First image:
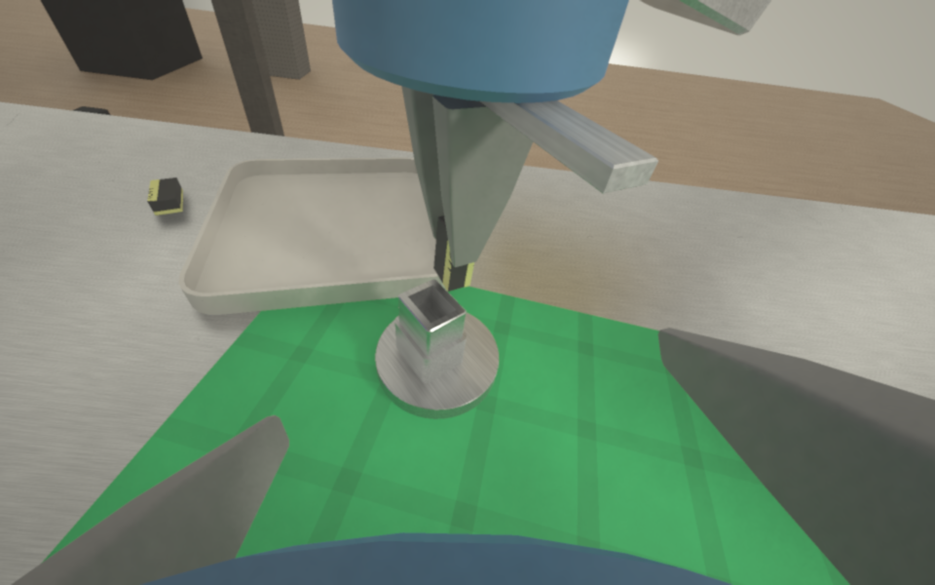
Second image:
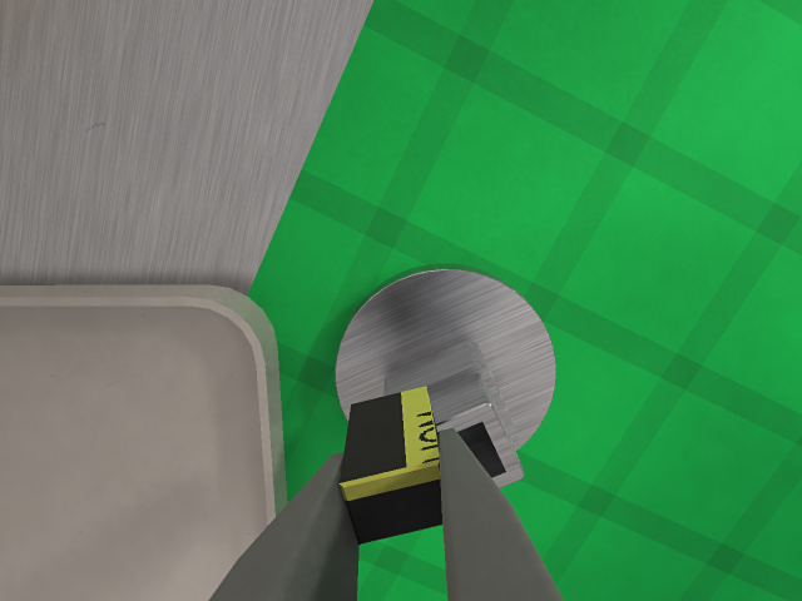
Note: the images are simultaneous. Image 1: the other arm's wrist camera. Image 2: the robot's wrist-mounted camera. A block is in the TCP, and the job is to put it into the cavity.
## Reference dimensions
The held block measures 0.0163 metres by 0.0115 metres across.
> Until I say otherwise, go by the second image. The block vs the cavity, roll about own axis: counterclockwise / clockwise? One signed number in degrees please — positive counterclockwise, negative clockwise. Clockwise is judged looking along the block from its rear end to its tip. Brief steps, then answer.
Across its tip, its midline runs from (360, 426) to (429, 410)
Matched to the cavity, that would run from (363, 432) to (427, 403)
So it's rolled about 11° clockwise
Answer: -11

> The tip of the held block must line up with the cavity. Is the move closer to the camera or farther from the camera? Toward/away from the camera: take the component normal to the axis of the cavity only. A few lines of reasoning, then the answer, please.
The second image: tip at (395, 418), cavity at (456, 462)
The first image: tip at (451, 277), cavity at (431, 303)
Let g be the gap along the axis, d the offset away from the second image's camera, and s the offset to the right in the second image
s ≈ -12.6 mm
In the second image it looks -10.9 mm out along the axis: 0.52 g + 0.85 d + 0.08 s = -10.9
In the first image it looks 12.6 mm out along the axis: 0.67 g - 0.2 d - 0.71 s = 12.6
Solving: g = 1.7 mm, d = -12.7 mm
Answer: Farther

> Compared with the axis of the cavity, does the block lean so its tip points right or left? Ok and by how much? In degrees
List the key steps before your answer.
Tip at (395, 418)
30 mm back along its center line: (398, 499)
If it were straight, that would be at (391, 502)
The difference has a component of 7.3 px right
At about 6.19 px/mm, that's 7.3 / 6.19 = 1.2 mm
Its rear end leans asin(1.2 / 30) = 2° that way, so its tip points left
Answer: 2 degrees left
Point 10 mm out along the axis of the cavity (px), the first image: (432, 287)
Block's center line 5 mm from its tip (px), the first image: (452, 270)
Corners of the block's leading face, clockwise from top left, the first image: (434, 269), (454, 264), (468, 285), (448, 291)
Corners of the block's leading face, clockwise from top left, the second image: (354, 404), (423, 387), (435, 431), (366, 448)
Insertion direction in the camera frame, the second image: [0.01, -0.24, 0.97]
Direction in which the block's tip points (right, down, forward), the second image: [-0.03, -0.23, 0.97]
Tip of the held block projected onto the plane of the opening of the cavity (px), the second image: (395, 415)
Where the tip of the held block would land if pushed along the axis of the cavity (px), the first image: (451, 279)

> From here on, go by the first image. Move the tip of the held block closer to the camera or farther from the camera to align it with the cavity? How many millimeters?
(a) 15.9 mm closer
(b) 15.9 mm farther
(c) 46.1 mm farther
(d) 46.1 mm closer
a

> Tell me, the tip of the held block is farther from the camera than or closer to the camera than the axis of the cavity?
Farther
